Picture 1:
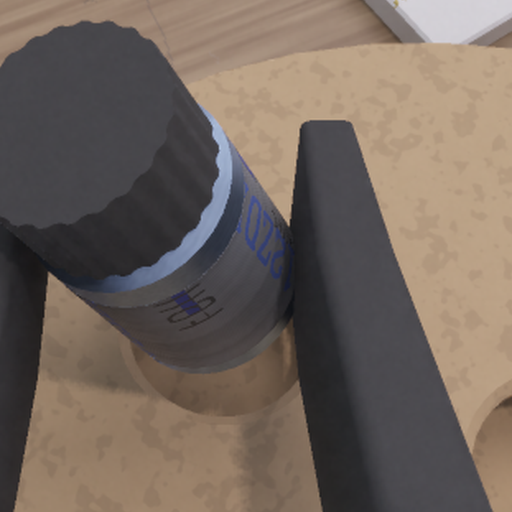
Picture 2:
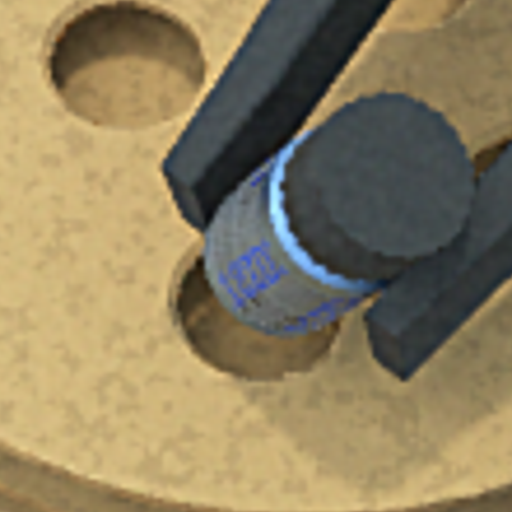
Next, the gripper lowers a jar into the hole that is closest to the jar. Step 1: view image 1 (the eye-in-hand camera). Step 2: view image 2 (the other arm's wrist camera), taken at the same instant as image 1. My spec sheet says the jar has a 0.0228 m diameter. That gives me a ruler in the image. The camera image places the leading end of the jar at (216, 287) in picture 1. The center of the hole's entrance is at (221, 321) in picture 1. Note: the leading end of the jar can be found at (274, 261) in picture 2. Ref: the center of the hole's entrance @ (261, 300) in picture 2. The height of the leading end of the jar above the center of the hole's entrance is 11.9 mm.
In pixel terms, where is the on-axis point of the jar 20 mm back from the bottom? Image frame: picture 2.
(329, 222)
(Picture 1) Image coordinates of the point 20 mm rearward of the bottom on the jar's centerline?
(153, 218)
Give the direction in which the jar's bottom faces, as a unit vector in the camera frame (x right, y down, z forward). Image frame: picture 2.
[-0.27, 0.20, 0.94]
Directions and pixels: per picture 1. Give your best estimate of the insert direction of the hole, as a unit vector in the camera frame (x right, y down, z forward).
[0.00, 0.47, 0.88]
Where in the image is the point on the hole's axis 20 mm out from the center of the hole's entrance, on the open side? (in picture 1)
(228, 260)
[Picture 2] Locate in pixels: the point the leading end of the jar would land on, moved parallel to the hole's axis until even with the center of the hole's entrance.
(267, 304)
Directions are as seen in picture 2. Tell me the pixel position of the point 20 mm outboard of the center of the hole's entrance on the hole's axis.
(273, 227)
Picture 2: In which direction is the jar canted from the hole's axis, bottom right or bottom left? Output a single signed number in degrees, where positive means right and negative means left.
-17.9
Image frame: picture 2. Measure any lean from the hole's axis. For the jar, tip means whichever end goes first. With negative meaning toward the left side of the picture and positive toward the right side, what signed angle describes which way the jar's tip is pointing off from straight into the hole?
-17.9°
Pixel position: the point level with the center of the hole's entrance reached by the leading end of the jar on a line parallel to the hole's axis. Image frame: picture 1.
(212, 322)
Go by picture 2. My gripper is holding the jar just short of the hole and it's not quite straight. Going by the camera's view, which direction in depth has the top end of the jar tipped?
Toward the camera
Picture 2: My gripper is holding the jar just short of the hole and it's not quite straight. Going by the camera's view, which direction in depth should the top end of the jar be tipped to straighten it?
Away from the camera
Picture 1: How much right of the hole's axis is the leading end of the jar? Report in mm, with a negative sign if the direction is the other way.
-1
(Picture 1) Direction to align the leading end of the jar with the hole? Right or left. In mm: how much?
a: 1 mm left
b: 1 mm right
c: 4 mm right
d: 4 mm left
b
